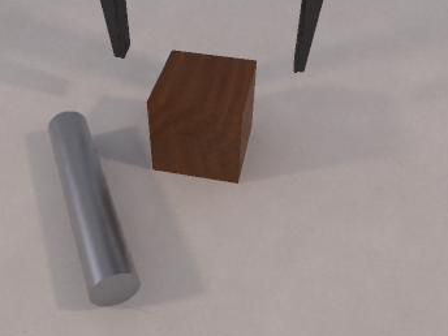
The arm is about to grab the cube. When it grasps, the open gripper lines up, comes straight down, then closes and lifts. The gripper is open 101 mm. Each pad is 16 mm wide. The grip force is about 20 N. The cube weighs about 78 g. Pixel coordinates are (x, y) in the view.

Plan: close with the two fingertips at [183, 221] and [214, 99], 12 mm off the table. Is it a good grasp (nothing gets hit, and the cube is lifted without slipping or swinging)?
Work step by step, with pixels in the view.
Way in: clear.
The fingers overlap it by 39 mm from their tips.
Width at the pads: 50 mm
Once gripped, the pads press on it head-on.
Weight: about 78 g
Center of mass: [204, 115], 2 mm horizontally from the middle of where it's gripped
The pads can hold that.
Answer: Yes.
